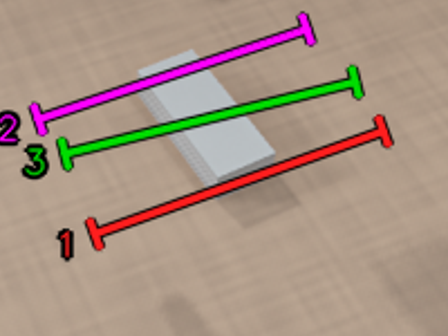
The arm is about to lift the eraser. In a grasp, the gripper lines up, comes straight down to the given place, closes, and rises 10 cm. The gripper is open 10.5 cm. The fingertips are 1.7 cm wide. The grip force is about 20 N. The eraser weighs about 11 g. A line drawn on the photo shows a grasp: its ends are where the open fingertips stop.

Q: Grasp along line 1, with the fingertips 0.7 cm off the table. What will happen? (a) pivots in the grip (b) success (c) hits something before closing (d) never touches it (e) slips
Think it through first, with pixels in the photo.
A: Open fingertips: (94, 233) and (383, 131)
Way in: clear.
The fingers overlap it by 0.5 cm from their tips.
Width at the pads: 2.1 cm
Once gripped, the pads press on it head-on.
Weight: about 11 g
Center of mass: (203, 122), 2.5 cm horizontally from the middle of where it's gripped
The pads can hold that.
Answer: b
